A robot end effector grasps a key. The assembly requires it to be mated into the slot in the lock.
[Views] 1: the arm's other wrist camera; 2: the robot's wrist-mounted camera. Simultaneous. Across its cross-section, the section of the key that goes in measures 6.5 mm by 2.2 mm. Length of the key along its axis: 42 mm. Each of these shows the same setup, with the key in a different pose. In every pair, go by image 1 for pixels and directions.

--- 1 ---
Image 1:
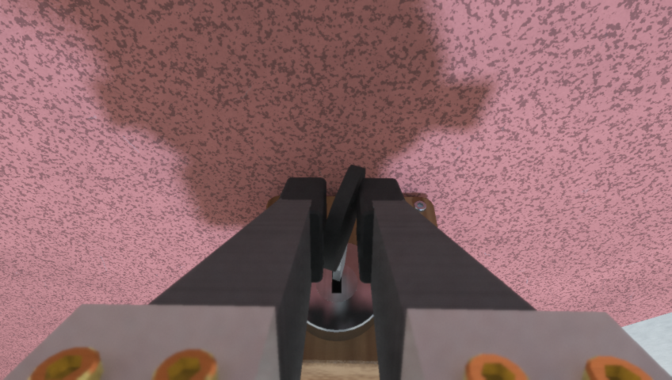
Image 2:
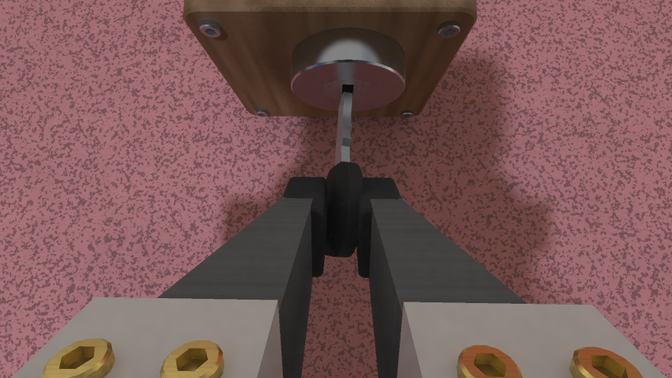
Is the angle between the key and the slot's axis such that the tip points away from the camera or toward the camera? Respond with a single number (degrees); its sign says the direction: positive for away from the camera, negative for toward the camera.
0
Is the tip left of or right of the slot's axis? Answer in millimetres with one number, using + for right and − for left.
0
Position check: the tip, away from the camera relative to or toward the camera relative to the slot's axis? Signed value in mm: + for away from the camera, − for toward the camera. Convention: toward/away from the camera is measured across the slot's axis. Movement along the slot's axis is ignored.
1
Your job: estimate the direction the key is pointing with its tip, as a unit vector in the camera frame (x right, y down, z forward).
[-0.05, 0.64, 0.77]

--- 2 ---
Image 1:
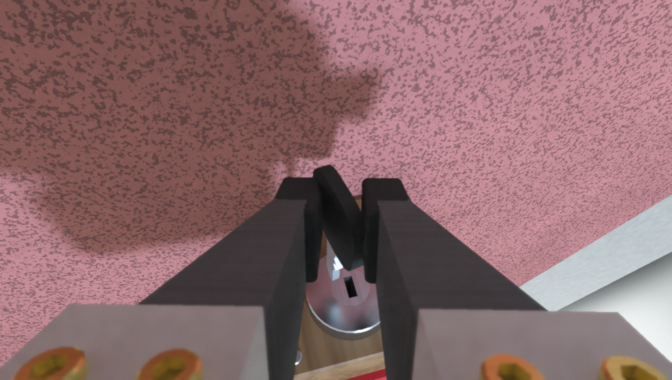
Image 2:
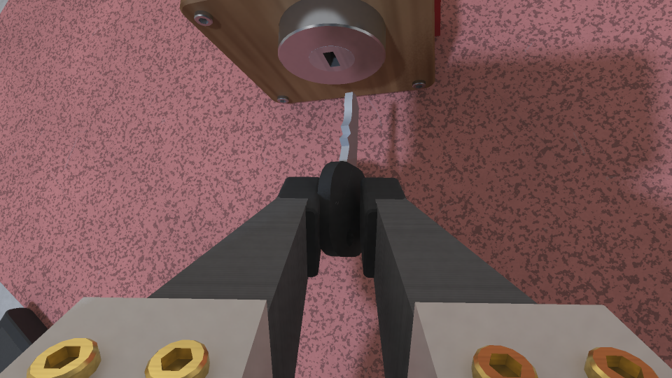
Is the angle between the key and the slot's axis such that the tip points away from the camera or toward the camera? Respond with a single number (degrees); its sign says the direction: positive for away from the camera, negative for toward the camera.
-1
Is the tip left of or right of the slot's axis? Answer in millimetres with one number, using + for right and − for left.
-5
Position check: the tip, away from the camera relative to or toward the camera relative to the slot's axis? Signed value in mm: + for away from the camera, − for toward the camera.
-2
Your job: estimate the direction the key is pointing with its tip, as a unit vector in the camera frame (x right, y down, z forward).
[-0.03, 0.64, 0.77]

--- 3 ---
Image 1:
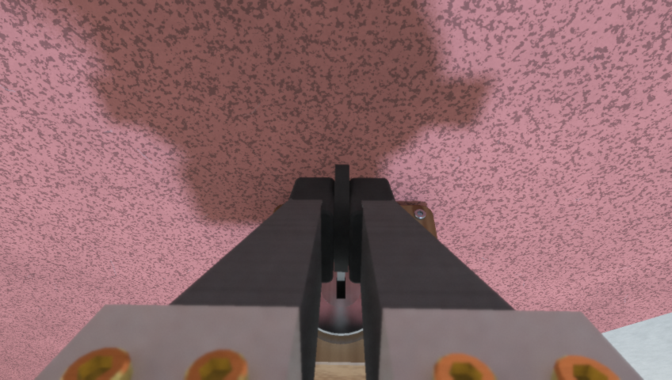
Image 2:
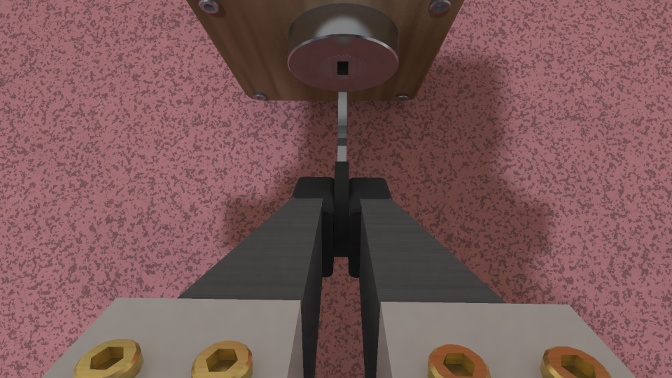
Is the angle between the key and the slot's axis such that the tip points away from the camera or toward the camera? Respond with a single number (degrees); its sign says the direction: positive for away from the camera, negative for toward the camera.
0
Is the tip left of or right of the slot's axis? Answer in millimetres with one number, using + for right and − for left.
0
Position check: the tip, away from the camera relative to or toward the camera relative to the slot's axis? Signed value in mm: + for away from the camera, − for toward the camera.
0
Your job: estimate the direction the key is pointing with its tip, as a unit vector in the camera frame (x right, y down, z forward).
[0.01, 0.64, 0.77]

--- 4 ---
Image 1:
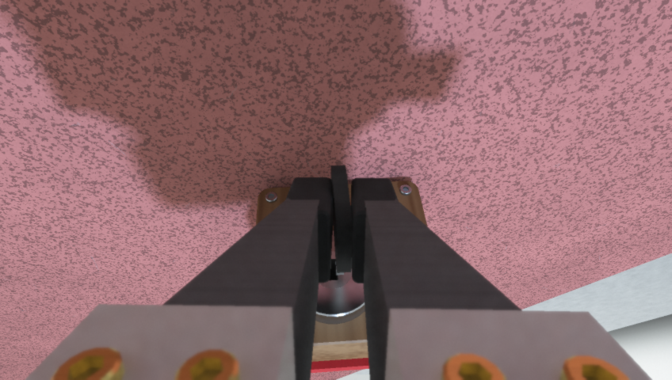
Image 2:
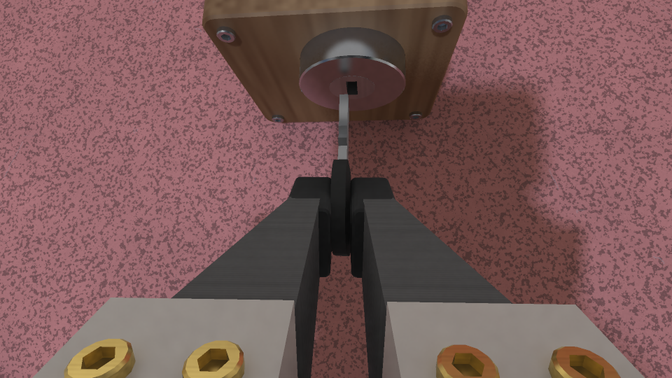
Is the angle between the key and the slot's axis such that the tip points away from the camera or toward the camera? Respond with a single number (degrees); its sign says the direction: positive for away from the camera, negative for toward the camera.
0
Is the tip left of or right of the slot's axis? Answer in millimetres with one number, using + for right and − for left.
2
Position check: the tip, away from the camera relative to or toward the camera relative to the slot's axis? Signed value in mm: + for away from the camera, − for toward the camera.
-2
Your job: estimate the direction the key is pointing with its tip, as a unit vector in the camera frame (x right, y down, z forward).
[0.00, 0.59, 0.81]

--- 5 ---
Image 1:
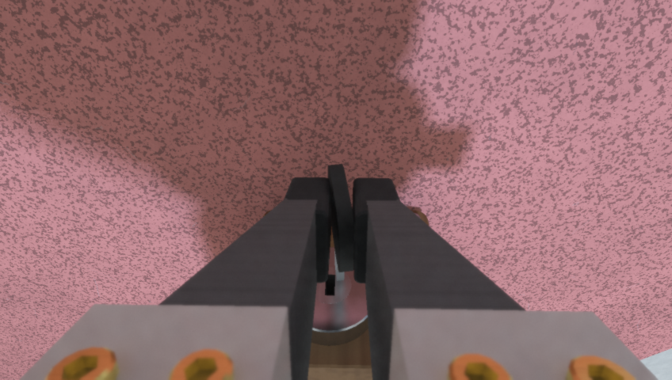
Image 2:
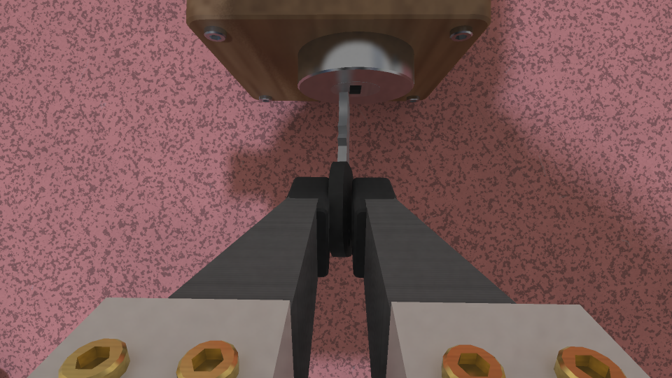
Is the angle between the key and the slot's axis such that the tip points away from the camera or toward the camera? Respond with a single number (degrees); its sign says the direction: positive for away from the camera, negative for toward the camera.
8
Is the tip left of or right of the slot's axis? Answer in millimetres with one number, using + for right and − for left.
3
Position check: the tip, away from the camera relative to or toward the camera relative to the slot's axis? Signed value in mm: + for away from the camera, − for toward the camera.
2
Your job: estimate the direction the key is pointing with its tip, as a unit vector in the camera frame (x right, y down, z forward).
[0.01, 0.64, 0.77]
